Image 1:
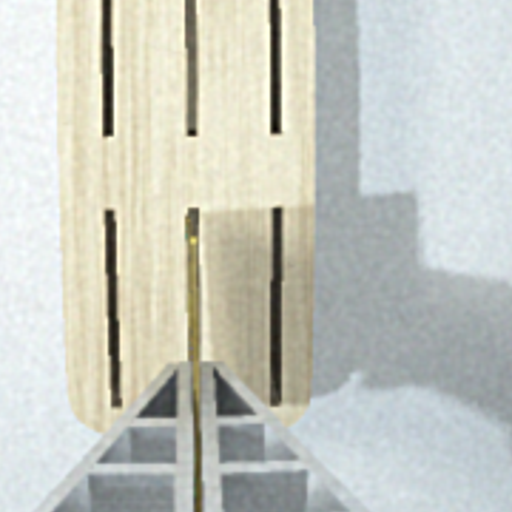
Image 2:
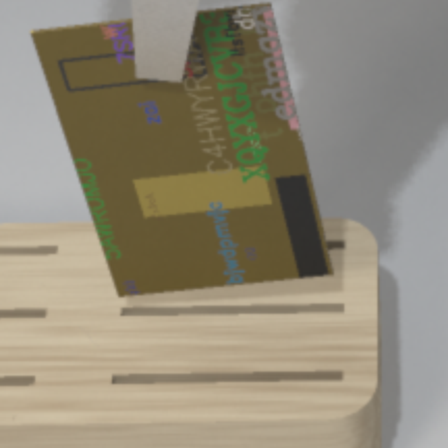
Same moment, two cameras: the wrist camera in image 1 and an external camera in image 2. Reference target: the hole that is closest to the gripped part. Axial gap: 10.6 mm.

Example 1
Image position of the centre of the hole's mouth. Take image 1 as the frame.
(194, 311)
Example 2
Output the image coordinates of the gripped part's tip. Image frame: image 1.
(188, 320)
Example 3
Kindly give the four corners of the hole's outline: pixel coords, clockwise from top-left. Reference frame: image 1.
(187, 208), (199, 208), (201, 408), (190, 408)
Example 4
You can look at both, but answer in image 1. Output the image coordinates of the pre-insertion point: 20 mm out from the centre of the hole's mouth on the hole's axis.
(195, 334)
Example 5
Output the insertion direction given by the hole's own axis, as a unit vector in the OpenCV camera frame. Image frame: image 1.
[-0.01, -0.03, 1.00]
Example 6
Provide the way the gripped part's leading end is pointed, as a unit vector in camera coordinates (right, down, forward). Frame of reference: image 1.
[-0.03, 0.08, 1.00]
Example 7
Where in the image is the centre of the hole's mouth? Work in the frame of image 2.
(232, 309)
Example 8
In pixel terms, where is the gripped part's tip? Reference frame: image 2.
(225, 285)
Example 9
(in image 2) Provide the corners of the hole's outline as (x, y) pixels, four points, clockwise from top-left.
(121, 307), (344, 303), (344, 312), (120, 316)
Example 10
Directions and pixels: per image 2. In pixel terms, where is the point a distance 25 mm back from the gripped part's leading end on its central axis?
(205, 213)
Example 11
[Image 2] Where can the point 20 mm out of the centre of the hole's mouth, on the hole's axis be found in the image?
(226, 254)
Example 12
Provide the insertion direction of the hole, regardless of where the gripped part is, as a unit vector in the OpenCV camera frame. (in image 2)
[0.03, 0.77, 0.64]
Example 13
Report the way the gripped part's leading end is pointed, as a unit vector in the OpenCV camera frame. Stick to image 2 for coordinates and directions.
[0.15, 0.77, 0.62]
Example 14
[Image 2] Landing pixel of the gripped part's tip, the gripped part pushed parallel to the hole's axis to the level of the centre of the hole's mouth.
(229, 314)
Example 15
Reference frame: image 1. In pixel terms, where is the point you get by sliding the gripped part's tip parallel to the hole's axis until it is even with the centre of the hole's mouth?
(189, 309)
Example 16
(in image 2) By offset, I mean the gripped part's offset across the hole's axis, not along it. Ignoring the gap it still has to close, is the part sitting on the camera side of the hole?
Yes
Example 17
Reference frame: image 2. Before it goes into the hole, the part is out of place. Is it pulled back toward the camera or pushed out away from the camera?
Pulled back
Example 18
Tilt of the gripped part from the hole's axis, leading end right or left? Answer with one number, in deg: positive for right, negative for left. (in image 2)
7
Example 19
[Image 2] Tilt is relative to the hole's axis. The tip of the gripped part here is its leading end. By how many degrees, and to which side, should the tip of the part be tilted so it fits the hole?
7° to the left
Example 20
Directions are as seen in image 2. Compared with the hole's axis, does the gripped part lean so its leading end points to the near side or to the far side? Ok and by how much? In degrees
2° to the near side
